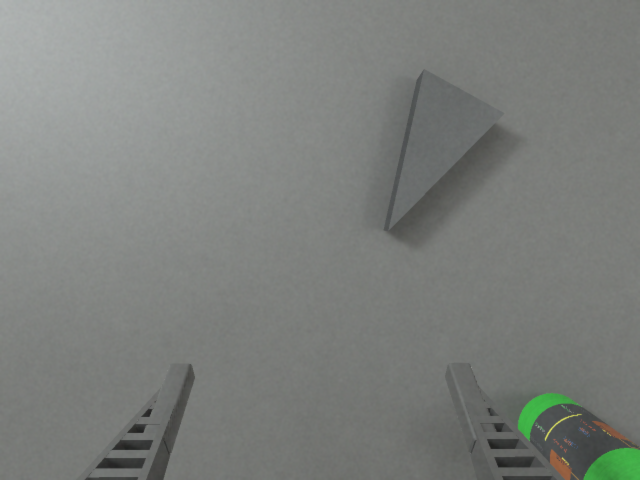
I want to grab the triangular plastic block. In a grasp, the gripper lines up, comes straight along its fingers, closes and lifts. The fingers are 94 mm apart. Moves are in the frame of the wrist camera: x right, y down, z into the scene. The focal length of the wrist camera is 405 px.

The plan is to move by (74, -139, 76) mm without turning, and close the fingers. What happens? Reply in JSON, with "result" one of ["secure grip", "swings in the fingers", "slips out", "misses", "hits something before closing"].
{"result": "misses"}

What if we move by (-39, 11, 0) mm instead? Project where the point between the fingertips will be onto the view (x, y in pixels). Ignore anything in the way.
(216, 400)

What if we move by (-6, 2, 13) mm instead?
(305, 364)

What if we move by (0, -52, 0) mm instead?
(319, 231)

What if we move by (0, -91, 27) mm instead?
(319, 143)

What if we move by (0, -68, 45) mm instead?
(319, 199)

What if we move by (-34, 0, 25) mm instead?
(242, 351)

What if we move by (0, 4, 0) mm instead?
(320, 381)

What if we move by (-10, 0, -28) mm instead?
(286, 399)
